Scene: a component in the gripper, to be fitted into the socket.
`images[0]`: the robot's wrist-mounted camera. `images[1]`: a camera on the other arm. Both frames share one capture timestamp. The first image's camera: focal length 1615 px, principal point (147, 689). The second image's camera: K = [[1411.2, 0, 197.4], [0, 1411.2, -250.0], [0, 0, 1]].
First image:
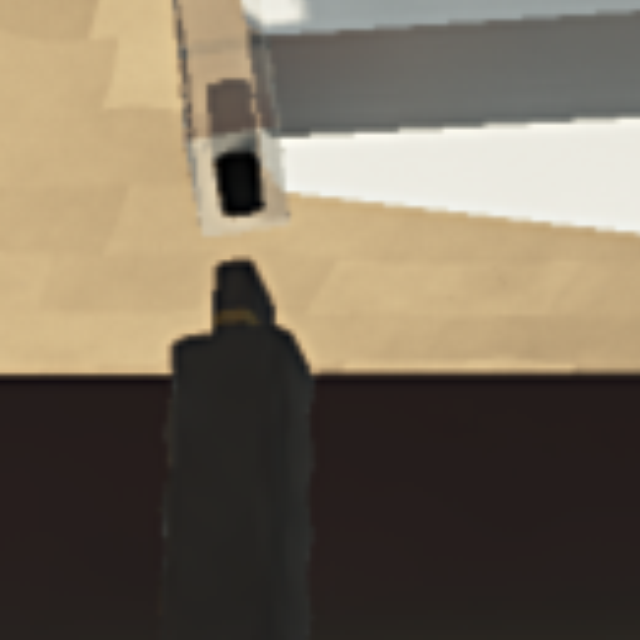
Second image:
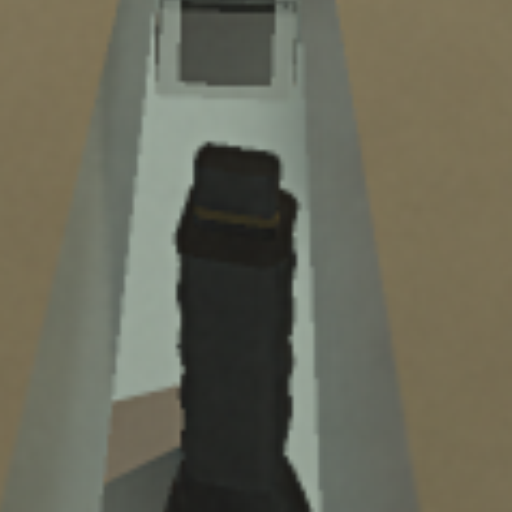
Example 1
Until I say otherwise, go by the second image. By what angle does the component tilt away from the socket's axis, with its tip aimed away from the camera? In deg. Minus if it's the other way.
-6
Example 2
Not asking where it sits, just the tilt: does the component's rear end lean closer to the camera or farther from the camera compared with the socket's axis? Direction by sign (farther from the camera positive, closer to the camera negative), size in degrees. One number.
6
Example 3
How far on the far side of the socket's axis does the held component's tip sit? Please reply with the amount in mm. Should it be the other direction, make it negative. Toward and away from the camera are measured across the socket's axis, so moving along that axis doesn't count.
0.4
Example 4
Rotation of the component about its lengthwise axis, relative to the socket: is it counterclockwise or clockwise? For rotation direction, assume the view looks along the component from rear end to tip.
Counterclockwise
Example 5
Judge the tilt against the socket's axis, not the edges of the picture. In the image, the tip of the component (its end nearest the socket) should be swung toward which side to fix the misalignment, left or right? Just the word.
right
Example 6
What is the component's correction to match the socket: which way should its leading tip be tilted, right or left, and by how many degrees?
Right, 2 degrees
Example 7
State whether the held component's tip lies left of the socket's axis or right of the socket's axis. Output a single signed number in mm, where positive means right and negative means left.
1.3
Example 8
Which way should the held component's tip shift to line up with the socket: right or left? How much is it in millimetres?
Left, 1.3 mm
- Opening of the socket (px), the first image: (239, 184)
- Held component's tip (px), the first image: (245, 286)
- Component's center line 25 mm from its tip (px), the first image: (236, 558)
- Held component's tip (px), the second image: (237, 159)
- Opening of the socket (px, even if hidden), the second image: (225, 73)
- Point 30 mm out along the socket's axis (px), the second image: (216, 338)
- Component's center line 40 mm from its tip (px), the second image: (237, 449)
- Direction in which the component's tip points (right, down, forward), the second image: [-0.01, -0.89, -0.45]
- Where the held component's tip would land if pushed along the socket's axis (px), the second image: (240, 71)
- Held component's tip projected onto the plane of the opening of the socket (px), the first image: (236, 195)
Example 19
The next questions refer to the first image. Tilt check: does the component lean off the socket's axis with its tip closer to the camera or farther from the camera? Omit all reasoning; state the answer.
Closer
